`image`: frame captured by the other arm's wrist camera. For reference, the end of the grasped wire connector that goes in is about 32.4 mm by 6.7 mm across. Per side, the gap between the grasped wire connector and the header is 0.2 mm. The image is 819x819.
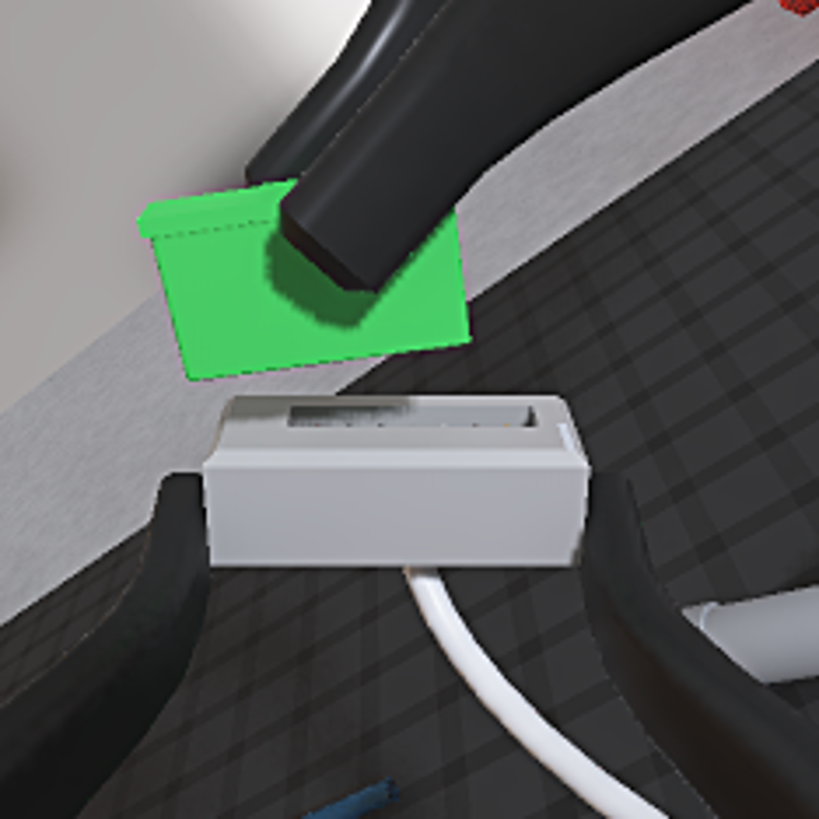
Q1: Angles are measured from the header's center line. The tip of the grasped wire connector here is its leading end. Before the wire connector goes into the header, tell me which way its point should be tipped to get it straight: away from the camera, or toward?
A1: Toward

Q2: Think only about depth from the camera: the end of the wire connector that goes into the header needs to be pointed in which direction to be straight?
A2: Toward the camera

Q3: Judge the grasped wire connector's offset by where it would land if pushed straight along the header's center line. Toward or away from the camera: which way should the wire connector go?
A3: Away from the camera

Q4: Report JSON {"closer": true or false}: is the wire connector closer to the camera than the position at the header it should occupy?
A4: {"closer": true}

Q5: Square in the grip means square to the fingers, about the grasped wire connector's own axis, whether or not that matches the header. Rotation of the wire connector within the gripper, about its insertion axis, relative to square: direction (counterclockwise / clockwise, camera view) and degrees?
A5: clockwise, 16.5°

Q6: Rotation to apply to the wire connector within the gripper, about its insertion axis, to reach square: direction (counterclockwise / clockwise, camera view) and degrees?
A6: counterclockwise, 16.5°

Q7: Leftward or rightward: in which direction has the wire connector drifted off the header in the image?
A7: Leftward

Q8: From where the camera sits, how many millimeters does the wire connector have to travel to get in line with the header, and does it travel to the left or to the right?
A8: 10 mm, to the right

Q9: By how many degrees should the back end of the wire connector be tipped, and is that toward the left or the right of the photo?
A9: 8.1°, toward the right.

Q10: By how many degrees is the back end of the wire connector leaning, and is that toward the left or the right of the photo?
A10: 8.1°, toward the left.

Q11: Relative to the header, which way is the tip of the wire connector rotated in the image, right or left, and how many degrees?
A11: Right, 8.1 degrees
